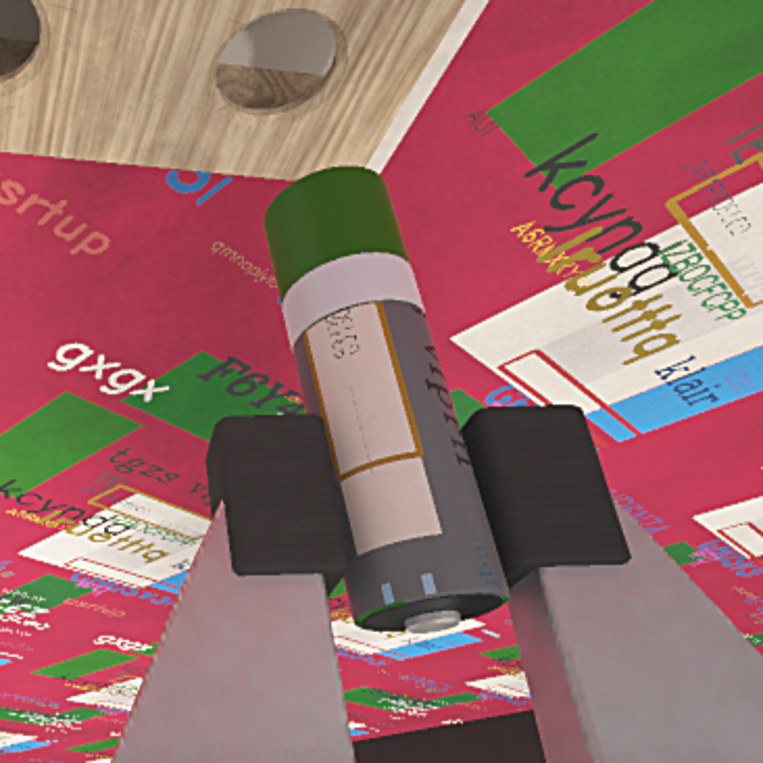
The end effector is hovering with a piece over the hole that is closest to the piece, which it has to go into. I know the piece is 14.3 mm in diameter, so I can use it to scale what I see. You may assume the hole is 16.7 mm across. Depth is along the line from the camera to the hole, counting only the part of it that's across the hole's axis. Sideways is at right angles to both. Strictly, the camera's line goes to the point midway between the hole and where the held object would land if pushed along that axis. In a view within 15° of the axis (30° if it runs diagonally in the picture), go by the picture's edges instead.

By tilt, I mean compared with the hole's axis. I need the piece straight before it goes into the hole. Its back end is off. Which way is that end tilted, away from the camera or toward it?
Away from the camera.

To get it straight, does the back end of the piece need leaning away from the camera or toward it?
Toward the camera

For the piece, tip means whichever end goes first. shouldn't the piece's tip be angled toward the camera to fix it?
no

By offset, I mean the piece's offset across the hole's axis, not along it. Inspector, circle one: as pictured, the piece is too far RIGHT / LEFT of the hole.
Right

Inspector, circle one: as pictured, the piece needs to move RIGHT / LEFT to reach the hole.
Left

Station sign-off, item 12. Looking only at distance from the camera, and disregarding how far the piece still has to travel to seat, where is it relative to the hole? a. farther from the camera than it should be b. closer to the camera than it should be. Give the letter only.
b

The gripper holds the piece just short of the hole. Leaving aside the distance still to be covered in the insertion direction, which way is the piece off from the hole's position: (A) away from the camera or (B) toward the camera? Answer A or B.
B

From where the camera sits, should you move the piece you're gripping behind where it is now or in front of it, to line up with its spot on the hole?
Behind

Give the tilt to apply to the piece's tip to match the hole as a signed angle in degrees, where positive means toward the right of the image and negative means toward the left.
+2°
